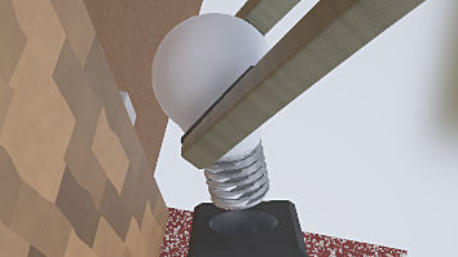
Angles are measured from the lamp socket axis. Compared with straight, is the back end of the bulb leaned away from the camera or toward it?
Toward the camera

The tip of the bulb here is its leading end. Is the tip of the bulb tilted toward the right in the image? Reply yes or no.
yes

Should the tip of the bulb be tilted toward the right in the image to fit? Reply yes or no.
no

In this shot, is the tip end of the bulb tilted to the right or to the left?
It's tilted to the right.
